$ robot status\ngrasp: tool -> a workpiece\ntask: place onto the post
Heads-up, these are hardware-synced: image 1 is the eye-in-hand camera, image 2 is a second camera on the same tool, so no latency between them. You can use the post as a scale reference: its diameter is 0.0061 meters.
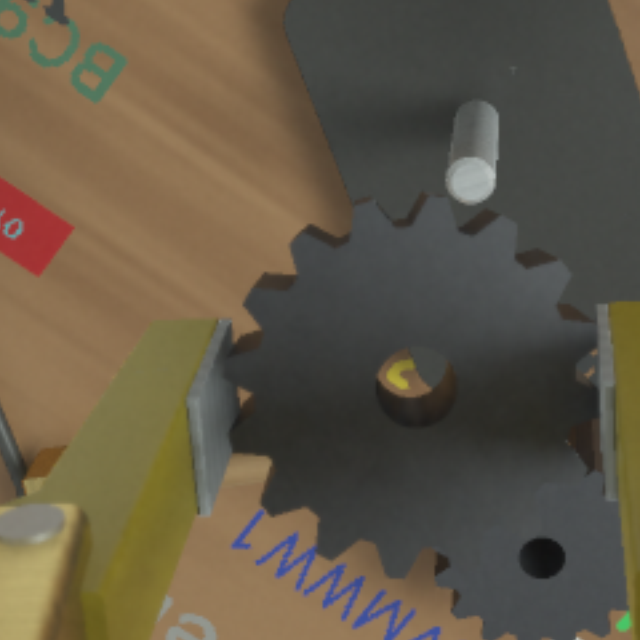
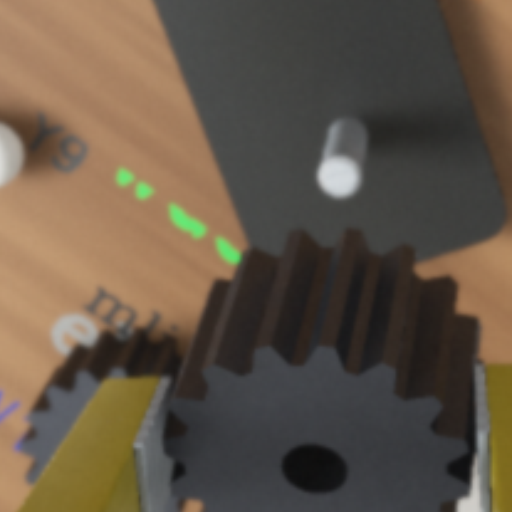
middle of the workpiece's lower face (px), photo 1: [410, 360]
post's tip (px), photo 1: [470, 182]
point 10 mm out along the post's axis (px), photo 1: [467, 208]
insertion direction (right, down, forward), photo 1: [-0.01, -0.31, 0.95]
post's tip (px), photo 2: [339, 178]
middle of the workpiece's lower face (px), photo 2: [342, 345]
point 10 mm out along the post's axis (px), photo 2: [336, 196]
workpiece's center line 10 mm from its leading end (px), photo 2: [328, 405]
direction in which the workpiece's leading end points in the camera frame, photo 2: [0.08, -0.57, 0.82]
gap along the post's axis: 60.7 mm
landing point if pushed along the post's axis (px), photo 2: [363, 195]
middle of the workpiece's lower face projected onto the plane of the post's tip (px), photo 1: [442, 161]
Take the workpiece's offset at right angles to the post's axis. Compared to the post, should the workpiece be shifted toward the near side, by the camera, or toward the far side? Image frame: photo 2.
Toward the near side, 2.0 mm.
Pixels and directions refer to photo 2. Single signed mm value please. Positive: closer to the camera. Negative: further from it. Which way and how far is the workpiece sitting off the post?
-2.0
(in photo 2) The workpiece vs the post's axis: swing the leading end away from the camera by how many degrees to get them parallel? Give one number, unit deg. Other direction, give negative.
18
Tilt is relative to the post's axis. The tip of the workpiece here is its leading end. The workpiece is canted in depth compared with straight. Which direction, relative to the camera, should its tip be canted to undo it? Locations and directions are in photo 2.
Away from the camera
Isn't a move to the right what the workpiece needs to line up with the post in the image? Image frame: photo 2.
No
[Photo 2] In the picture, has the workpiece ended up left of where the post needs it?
No
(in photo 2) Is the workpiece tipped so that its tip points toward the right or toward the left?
Its tip points toward the right.
